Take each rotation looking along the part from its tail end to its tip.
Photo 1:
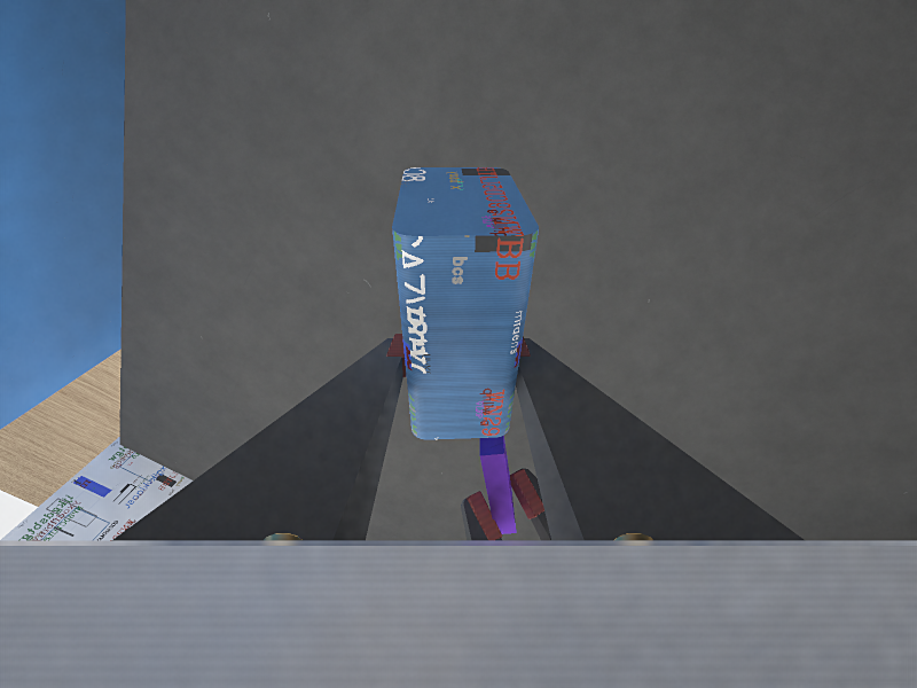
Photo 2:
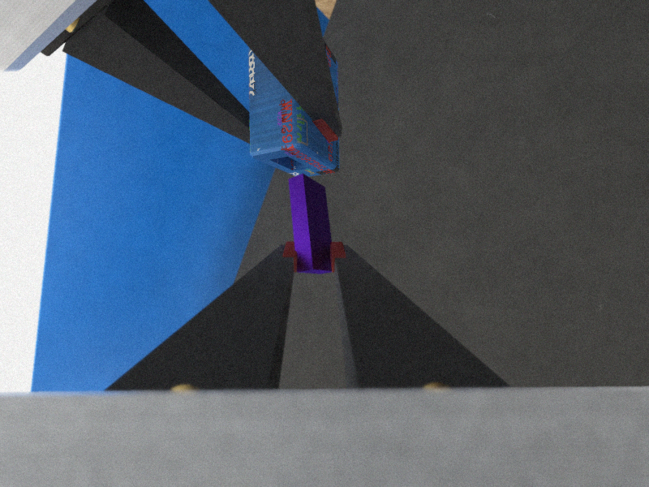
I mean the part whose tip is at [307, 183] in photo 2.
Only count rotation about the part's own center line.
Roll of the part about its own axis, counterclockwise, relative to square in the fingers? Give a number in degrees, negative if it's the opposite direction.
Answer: 32
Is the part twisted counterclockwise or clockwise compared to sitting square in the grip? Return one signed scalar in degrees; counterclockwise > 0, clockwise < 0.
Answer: 32
